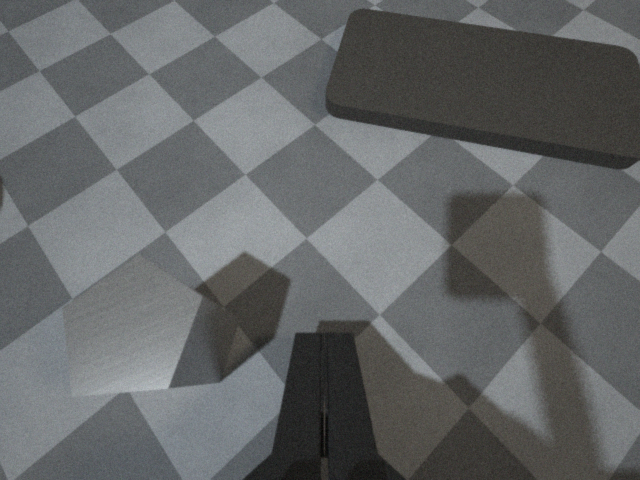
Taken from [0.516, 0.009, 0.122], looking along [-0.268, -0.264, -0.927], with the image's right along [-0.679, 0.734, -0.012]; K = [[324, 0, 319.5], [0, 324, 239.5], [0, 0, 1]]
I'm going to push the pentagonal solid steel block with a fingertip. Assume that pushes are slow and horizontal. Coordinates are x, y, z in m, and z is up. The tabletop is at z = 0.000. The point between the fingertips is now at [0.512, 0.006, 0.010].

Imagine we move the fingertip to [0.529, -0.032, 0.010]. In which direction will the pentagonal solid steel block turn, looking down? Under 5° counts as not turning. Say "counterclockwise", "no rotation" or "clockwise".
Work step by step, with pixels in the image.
The push goes from [324, 354] to [210, 316].
In the image, it goes mostly left.
The center of mass is at [165, 334]. Projected to the push's height, it's at [179, 337].
The push's line passes above the center of mass.
Pushing left, above the center of mass, turns it counterclockwise.
Answer: counterclockwise

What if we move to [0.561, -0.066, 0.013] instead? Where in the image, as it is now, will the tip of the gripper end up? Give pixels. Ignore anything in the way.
[68, 314]
